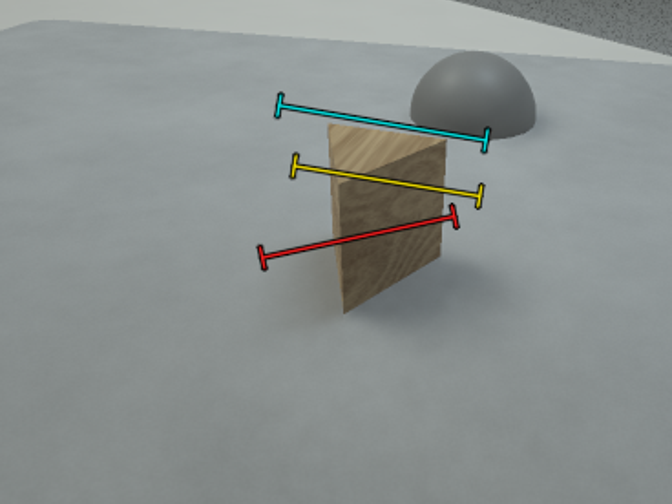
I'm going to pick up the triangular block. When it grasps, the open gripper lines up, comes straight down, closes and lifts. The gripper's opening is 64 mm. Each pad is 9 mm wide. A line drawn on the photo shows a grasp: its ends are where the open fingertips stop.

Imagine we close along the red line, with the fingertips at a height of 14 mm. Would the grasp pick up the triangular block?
Yes.
